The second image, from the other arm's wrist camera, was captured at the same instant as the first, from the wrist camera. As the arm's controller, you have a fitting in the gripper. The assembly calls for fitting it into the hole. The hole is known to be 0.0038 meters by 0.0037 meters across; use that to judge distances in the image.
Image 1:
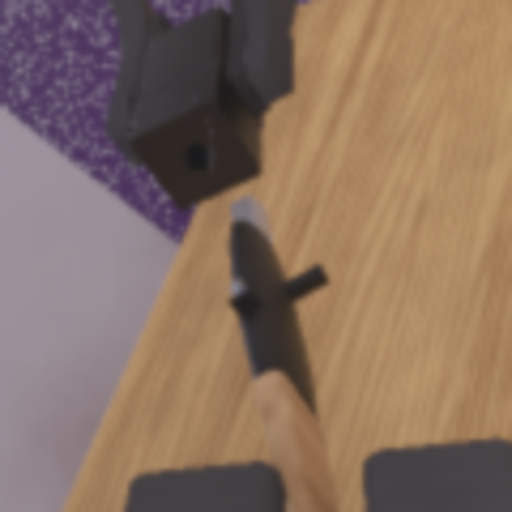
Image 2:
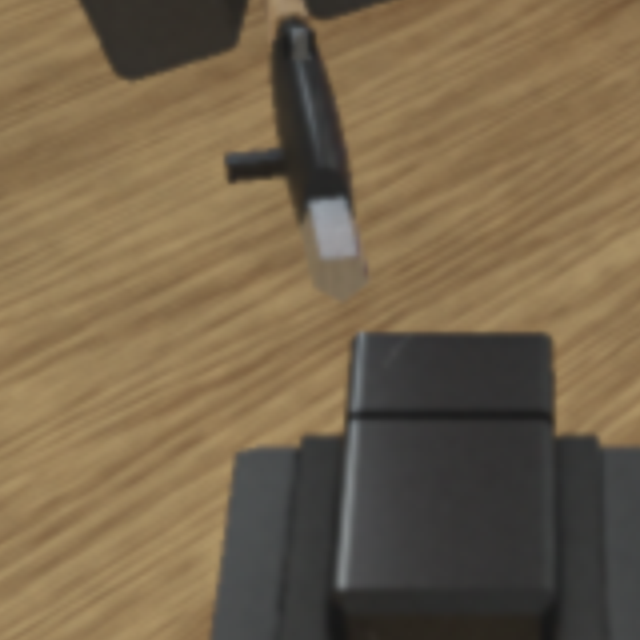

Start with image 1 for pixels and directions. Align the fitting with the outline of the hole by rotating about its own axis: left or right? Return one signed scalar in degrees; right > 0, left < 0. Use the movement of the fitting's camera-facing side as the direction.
-2

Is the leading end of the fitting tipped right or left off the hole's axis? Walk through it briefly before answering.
Leading end at (246, 209)
30 mm back along its center line: (296, 439)
If it were straight, that would be at (237, 467)
The difference has a component of 55.4 px right
At about 13.96 px/mm, that's 55.4 / 13.96 = 4.0 mm
Its back end leans asin(4.0 / 30) = 8° that way, so its leading end points left
Answer: left

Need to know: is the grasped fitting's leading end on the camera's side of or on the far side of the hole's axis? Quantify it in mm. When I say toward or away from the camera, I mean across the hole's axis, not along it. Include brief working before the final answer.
Image 1: leading end at (246, 209), hole at (196, 157)
Image 2: leading end at (341, 277), hole at (453, 418)
Let g be the gap along the axis, d the offset away from image 1's camera, and s the offset to the right in image 1
s ≈ 5.5 mm
In image 1 it looks 4.5 mm out along the axis: 0.57 g + 0.82 d - 0.03 s = 4.5
In image 2 it looks 8.1 mm out along the axis: 0.56 g - 0.67 d - 0.49 s = 8.1
Solving: g = 14.2 mm, d = -4.2 mm
Answer: camera's side, 4.2 mm

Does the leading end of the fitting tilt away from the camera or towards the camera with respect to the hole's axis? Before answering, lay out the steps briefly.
If it were straight, the fitting would be seen about 38° from end-on
It's seen about 34° from end-on
Its back end leans 38 - 34 = 4° towards the camera, so its leading end points away from the camera
Answer: away

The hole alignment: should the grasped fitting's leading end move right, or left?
left
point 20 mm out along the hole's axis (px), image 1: (183, 279)
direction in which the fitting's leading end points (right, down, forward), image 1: [-0.17, -0.41, 0.89]
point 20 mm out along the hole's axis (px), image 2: (459, 235)
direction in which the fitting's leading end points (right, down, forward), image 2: [0.16, 0.59, -0.79]
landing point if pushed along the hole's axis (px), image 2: (328, 411)
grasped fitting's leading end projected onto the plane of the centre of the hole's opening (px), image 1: (248, 129)

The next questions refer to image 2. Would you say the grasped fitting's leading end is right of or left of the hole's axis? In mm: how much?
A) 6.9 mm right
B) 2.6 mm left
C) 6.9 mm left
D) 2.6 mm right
C

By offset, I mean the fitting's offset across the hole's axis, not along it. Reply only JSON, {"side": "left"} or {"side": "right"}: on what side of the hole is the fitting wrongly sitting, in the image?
{"side": "left"}
